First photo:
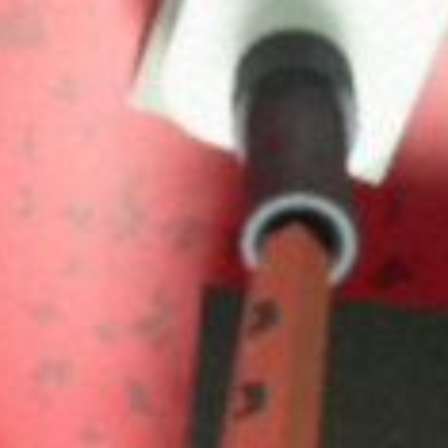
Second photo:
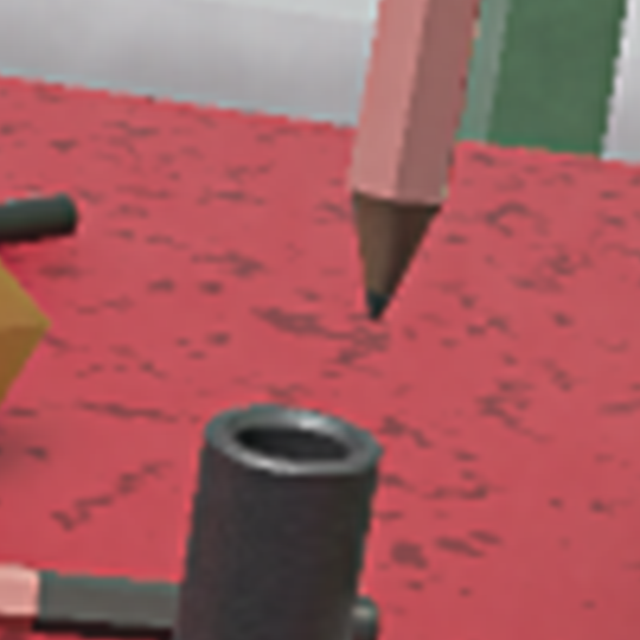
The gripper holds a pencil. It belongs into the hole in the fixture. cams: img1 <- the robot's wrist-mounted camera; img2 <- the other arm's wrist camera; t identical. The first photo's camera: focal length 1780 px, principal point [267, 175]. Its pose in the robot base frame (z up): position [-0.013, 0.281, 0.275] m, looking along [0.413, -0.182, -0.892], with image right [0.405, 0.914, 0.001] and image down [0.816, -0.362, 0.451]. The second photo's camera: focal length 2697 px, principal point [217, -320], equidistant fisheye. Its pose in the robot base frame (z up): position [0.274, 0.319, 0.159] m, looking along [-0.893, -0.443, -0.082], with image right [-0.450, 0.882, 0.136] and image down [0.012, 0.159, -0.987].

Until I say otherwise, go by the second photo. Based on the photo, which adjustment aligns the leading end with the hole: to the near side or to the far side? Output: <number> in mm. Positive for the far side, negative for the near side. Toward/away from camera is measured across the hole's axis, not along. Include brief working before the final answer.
The second photo: leading end at [374, 322], hole at [294, 435]
The first photo: leading end at [297, 226], hole at [299, 245]
Let g be the gap along the axis, d the offset away from the second photo's camera, and s the offset to the right in the second photo
s ≈ 4.9 mm
In the second photo it looks 10.0 mm out along the axis: 0.94 g + 0.35 d = 10.0
In the first photo it looks -2.2 mm out along the axis: 0.49 g - 0.63 d - 0.6 s = -2.2
Solving: g = 8.6 mm, d = 5.5 mm
=> -5.5
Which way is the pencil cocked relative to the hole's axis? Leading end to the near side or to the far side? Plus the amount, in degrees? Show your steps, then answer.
If it were straight, the pencil would be seen about 72° from end-on
It's seen about 79° from end-on
Its back end leans 79 - 72 = 7° to the far side, so its leading end points to the near side
=> near side, 7°
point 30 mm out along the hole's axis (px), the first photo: [303, 380]
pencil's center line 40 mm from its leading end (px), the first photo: [275, 389]
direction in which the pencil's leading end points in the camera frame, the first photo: [0.07, -0.36, 0.93]
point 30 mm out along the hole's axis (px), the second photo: [349, 73]
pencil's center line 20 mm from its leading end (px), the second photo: [417, 80]
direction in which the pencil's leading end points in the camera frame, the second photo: [-0.17, 0.99, -0.03]
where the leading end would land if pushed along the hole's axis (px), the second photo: [358, 421]
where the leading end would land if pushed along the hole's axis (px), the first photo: [296, 192]
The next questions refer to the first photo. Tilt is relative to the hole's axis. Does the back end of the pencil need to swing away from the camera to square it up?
Yes
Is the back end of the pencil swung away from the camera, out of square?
No
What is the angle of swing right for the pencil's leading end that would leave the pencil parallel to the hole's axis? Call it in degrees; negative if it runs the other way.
-4
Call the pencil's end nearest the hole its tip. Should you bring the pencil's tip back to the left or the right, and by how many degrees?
The left, 4°
